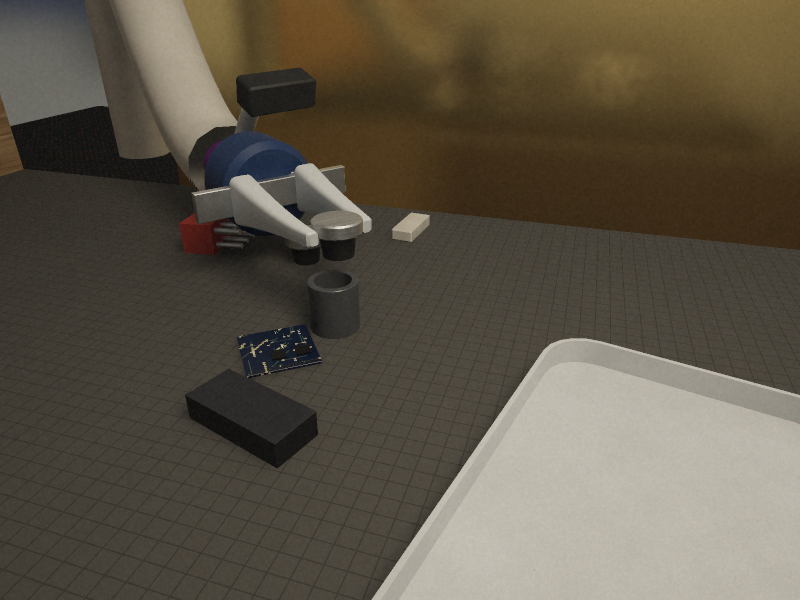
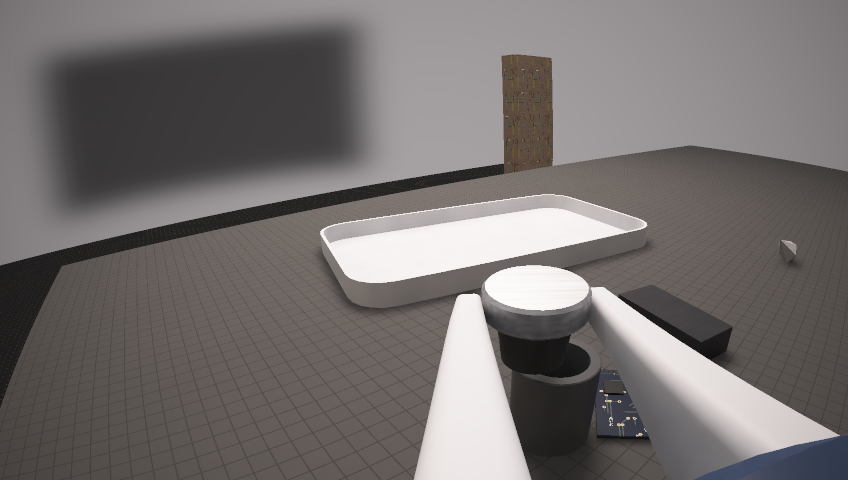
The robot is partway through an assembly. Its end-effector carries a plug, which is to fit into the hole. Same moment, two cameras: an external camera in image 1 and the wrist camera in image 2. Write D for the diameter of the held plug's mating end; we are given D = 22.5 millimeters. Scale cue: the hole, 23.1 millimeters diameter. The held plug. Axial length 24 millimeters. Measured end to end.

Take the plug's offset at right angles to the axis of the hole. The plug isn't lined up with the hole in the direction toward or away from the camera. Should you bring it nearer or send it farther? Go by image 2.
Farther
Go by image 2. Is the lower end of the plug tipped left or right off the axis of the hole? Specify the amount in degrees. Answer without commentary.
0 deg
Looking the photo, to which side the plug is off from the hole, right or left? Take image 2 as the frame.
Left
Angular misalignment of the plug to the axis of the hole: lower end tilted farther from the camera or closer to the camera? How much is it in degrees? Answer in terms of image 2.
1 deg farther
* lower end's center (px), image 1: (338, 254)
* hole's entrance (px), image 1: (332, 280)
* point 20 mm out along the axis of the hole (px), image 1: (330, 249)
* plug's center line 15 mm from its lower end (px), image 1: (337, 232)
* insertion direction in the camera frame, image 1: [0.00, 0.88, 0.47]
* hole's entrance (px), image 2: (557, 358)
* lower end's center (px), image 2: (532, 355)
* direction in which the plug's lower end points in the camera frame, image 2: [0.05, 0.95, 0.31]
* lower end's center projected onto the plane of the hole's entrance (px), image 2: (530, 380)
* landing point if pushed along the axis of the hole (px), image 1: (339, 268)
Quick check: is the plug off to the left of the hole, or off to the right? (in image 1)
It's off to the right.
